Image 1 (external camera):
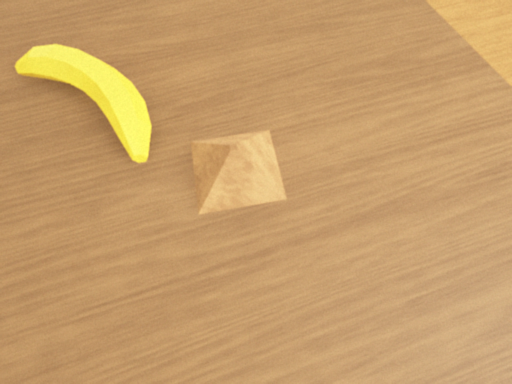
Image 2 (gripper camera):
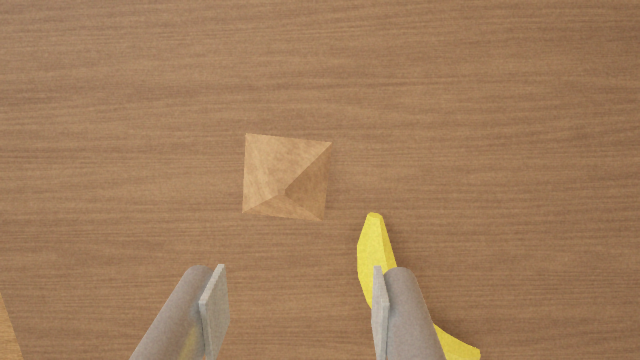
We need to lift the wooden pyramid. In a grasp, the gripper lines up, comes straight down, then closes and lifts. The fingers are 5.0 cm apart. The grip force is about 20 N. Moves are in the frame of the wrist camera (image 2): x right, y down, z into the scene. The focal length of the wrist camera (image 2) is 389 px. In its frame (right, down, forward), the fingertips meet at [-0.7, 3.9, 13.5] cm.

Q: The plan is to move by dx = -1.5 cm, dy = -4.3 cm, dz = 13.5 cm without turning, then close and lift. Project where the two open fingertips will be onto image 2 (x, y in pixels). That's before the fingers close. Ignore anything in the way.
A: [253, 174] and [324, 175]

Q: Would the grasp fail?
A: Yes

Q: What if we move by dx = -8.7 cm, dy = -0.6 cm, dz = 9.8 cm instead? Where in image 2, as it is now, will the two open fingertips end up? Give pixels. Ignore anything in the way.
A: [121, 235] and [203, 236]
